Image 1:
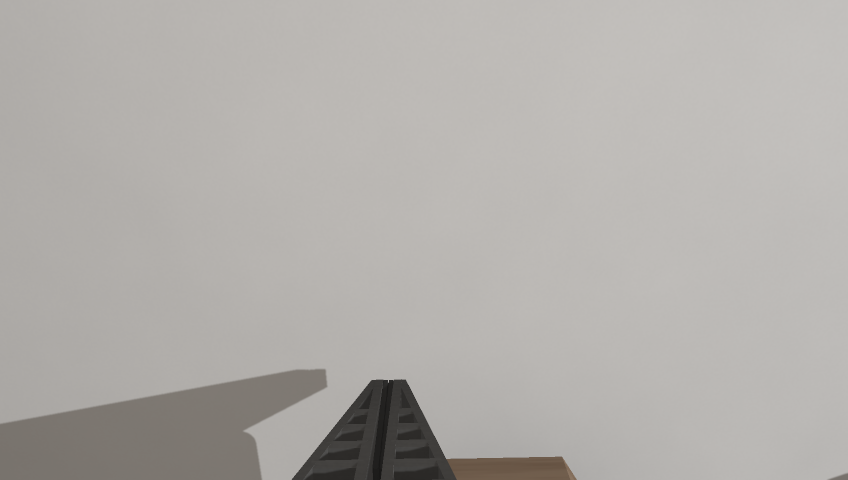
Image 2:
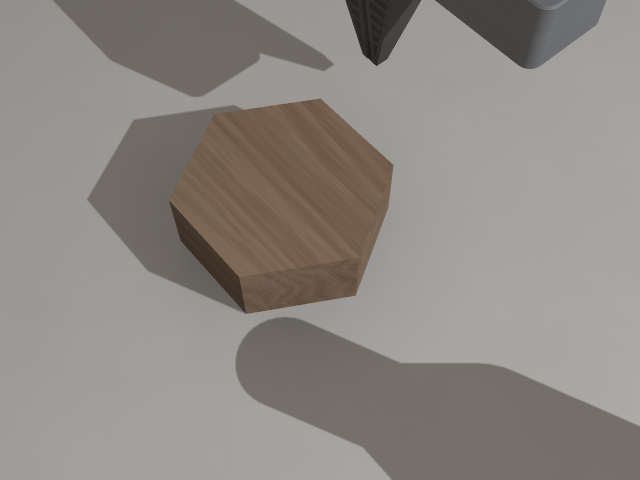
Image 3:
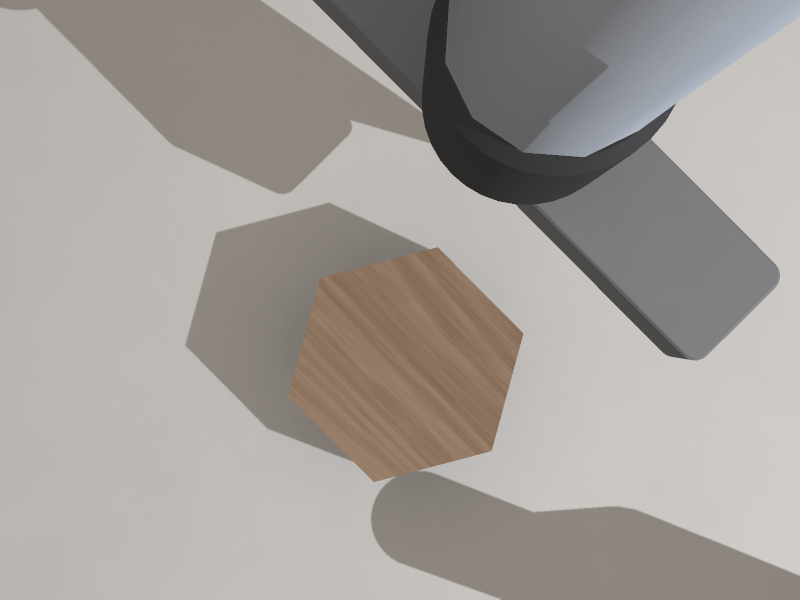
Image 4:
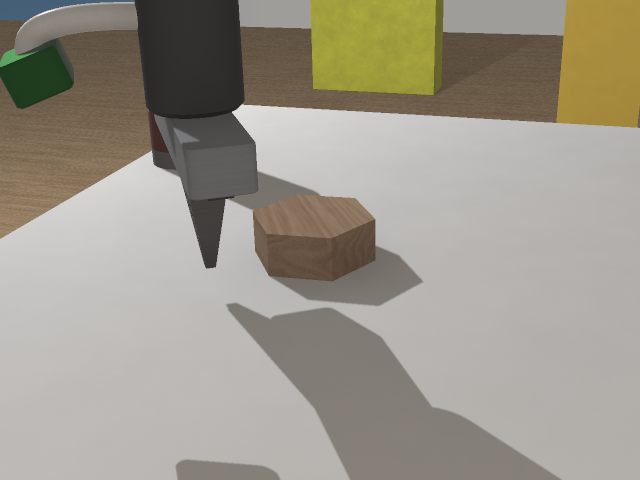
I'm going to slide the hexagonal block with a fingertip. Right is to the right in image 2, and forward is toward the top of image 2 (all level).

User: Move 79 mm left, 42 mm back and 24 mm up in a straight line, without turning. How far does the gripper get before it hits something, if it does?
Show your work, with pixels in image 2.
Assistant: Path of the gripper's tip: [375, 56] to [163, 98]
Height above the table: 17 mm to 41 mm
Nothing is in the way.
Answer: All the way
